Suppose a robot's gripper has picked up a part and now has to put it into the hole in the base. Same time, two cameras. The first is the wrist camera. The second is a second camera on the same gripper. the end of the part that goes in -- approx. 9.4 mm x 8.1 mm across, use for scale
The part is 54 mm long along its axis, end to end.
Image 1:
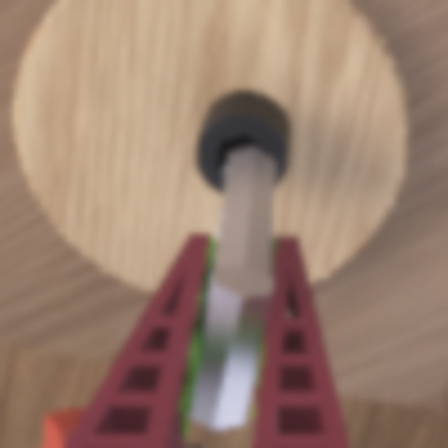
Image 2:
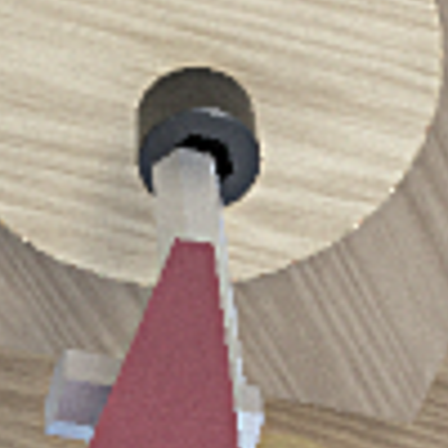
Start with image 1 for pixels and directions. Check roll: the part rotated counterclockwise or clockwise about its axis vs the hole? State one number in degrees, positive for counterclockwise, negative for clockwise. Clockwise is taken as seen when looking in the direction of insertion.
-2
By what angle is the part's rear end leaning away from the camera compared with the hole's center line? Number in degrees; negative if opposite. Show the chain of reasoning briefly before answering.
If it were straight, the part would be seen about 25° from end-on
It's seen about 24° from end-on
Its rear end leans 25 - 24 = 1° towards the camera, so its tip points away from the camera
Answer: -1
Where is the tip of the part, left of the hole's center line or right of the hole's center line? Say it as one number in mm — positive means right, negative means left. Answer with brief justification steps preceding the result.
Tip at x=250, y=168, hole at x=241, y=158
Gap along the axis ≈ 0.3 mm
Pushed straight in, it lands at x=250, y=168
Its miss has a component of 10.8 px right
Scale that way ≈ 5.76 px/mm
Offset = 10.8 / 5.76 = 1.9 mm
Answer: +1.9
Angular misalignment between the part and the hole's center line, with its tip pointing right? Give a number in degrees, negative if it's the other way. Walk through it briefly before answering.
Tip at x=250, y=168
50 mm back along its center line: x=237, y=312
If it were straight, that would be at x=223, y=317
The difference has a component of 12.6 px right
At about 7.25 px/mm, that's 12.6 / 7.25 = 1.7 mm
Its rear end leans asin(1.7 / 50) = 2° that way, so its tip points left
Answer: -2
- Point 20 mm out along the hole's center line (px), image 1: x=231, y=209
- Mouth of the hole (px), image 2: x=199, y=163
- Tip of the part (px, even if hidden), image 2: x=185, y=173
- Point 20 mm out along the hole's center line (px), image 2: x=207, y=245
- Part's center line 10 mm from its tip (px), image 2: x=189, y=215
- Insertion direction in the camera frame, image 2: [-0.18, -0.57, 0.80]
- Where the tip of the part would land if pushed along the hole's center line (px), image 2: x=185, y=172
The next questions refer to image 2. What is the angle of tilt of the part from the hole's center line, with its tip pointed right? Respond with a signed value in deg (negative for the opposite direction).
-1
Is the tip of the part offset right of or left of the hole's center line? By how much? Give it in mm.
Left, 2.1 mm
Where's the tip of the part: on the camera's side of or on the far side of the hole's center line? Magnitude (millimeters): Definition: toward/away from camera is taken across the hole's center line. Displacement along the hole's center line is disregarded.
Far side, 1.2 mm
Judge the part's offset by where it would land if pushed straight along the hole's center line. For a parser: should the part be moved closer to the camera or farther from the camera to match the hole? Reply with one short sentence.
It should be moved closer to the camera.
